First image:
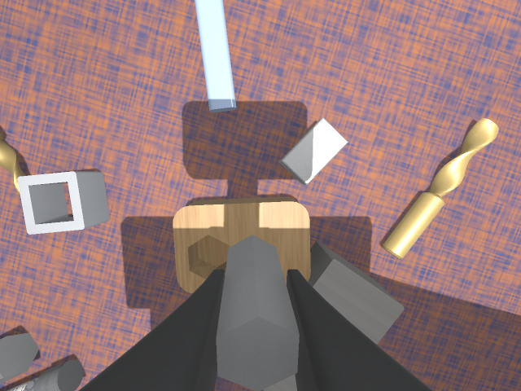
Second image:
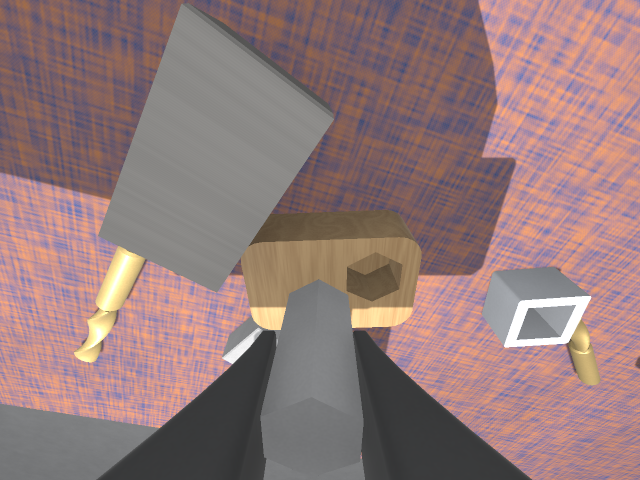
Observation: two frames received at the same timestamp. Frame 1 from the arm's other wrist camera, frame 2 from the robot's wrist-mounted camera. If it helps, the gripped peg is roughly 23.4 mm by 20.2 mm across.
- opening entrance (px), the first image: x=209, y=258
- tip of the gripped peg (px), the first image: x=252, y=259
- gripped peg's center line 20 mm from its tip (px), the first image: x=254, y=289
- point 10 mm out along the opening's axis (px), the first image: x=205, y=266
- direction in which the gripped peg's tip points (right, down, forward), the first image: [-0.05, -0.25, 0.97]
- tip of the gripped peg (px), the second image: x=318, y=308
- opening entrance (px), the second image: x=373, y=278
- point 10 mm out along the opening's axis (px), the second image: x=378, y=295
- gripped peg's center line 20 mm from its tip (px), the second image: x=316, y=349
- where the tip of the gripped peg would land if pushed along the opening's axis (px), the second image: x=318, y=286
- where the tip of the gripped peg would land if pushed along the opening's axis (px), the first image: x=252, y=250
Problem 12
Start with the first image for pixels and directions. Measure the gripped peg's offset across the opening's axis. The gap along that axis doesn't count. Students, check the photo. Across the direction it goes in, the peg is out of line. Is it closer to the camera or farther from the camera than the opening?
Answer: Closer
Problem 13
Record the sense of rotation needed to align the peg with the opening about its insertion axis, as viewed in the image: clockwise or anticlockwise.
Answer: anticlockwise
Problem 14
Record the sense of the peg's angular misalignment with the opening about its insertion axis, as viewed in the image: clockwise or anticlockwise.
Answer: clockwise
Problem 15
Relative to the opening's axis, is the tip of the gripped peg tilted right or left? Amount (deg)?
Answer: 5° left
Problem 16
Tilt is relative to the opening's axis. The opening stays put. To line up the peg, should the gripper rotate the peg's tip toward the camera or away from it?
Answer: Rotate the tip 8° away from the camera.
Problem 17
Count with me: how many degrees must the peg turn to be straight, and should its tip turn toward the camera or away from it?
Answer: 8 degrees, away from the camera.
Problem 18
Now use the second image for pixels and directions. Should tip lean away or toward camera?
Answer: toward
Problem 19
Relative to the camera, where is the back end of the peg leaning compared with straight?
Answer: Toward the camera
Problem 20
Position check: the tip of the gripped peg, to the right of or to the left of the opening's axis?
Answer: left
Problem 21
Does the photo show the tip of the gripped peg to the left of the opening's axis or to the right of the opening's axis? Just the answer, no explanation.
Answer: left
